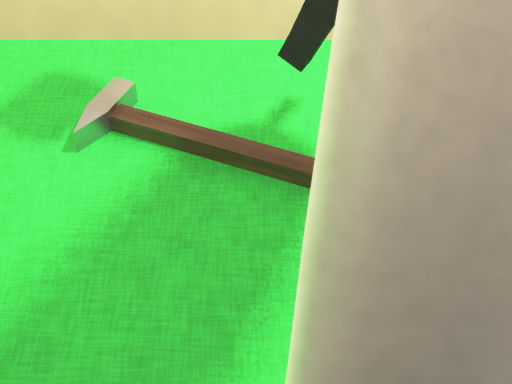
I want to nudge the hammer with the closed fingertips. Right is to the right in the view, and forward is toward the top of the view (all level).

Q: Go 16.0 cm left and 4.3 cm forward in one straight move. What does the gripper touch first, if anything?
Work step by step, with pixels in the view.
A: Path of the gripper's tip: (294, 57) to (102, 29)
Height above the table: 8.1 cm to 8.1 cm
Nothing is in the way.
Answer: Nothing
